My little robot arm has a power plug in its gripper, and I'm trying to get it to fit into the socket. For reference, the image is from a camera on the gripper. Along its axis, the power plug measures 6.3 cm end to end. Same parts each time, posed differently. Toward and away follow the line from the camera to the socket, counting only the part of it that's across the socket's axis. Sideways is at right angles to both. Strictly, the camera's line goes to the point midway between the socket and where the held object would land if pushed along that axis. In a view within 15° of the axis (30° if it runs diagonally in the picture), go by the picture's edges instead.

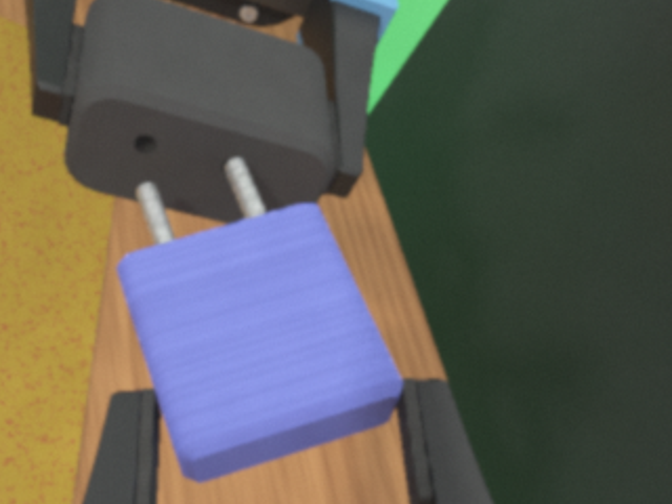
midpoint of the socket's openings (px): [189, 156]
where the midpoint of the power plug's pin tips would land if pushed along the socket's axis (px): [190, 156]
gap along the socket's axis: 6.1 mm

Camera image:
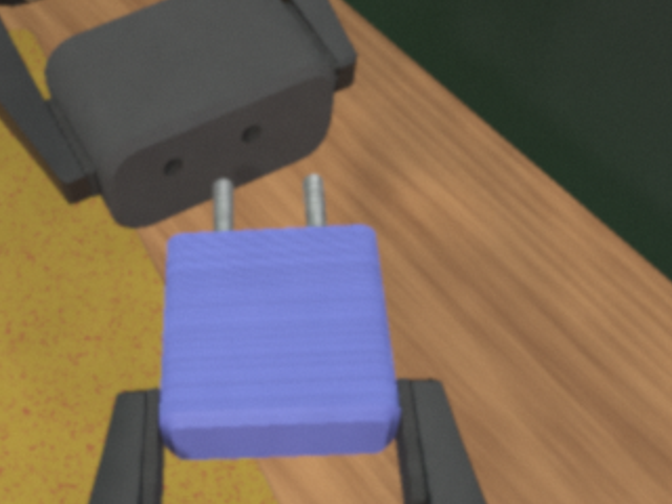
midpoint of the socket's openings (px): [212, 150]
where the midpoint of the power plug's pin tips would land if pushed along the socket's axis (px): [239, 139]
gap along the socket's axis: 13.3 mm

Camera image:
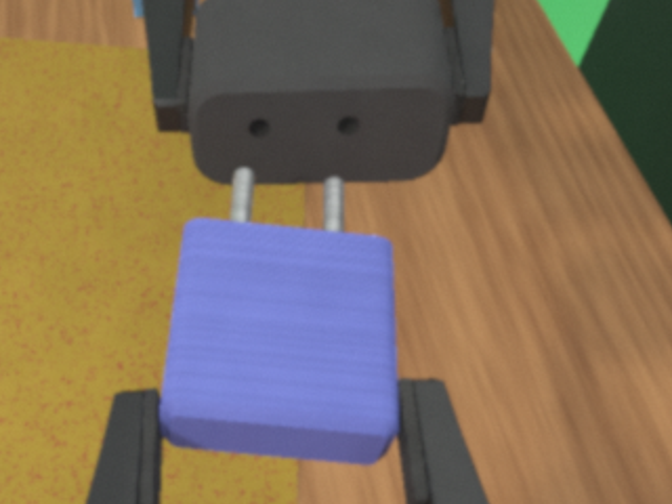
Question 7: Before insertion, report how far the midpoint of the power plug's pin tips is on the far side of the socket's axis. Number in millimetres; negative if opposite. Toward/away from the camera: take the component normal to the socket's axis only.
+3.5
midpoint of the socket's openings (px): [303, 127]
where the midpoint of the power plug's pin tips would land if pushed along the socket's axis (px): [289, 141]
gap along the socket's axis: 11.7 mm

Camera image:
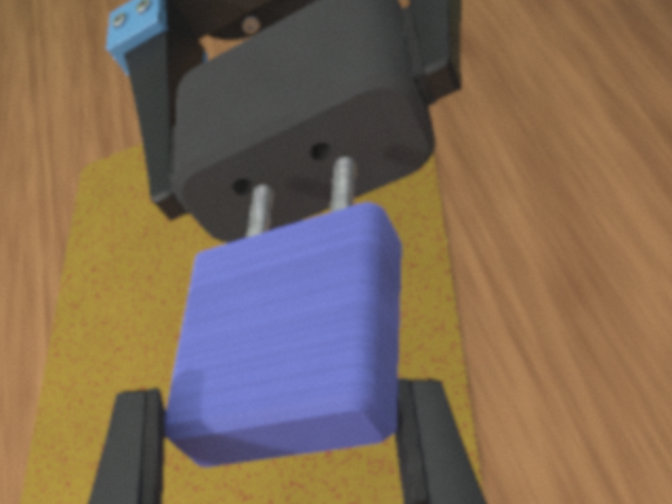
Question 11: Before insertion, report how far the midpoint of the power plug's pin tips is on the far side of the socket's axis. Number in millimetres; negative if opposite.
-2.7
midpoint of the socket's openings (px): [280, 169]
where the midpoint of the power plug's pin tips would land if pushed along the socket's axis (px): [301, 157]
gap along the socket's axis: 6.1 mm

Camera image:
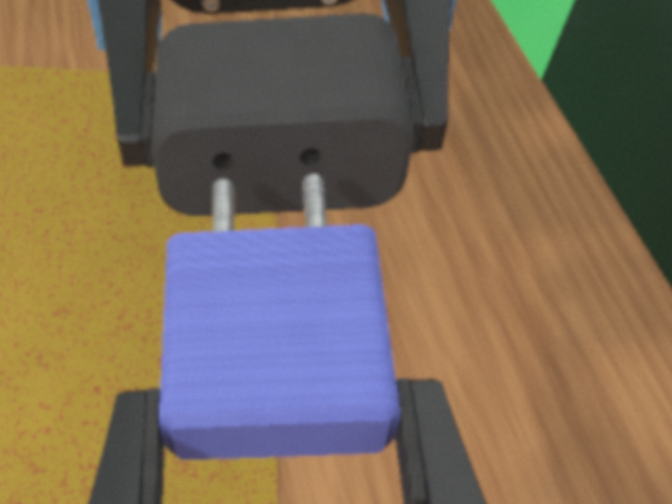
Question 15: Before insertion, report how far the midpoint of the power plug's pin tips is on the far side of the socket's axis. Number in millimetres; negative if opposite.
0.0
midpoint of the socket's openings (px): [266, 159]
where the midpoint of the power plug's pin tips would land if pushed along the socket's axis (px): [266, 159]
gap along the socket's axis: 7.4 mm

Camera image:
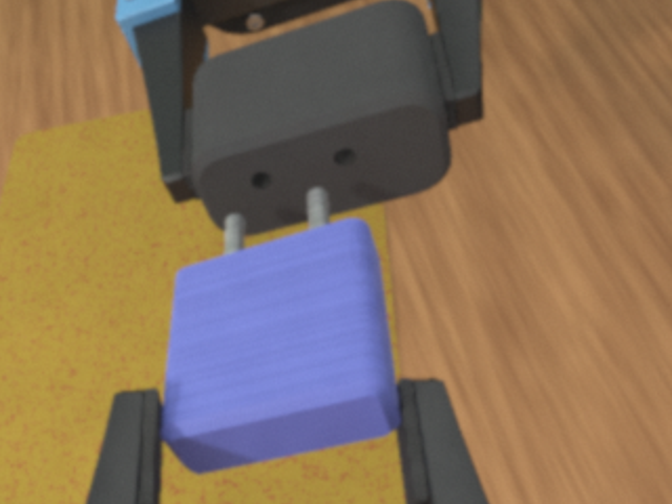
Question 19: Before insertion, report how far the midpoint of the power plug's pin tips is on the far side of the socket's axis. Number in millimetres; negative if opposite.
+3.0
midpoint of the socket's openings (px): [302, 169]
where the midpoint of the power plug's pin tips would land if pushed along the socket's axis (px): [274, 182]
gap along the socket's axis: 7.9 mm

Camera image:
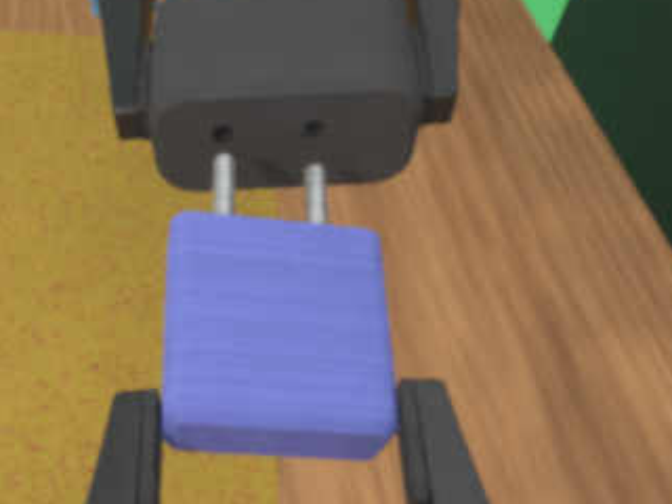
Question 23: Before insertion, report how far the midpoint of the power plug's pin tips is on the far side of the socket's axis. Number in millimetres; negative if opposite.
+2.2
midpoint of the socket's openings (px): [268, 132]
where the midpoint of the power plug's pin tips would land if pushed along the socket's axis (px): [268, 141]
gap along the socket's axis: 7.1 mm

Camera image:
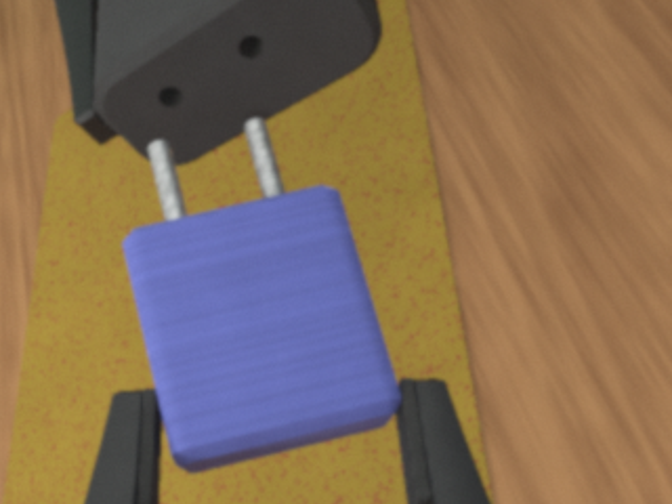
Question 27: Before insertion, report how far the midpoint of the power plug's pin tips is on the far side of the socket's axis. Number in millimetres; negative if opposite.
+5.3
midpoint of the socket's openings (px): [209, 72]
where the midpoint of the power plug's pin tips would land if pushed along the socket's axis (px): [204, 96]
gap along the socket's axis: 10.6 mm
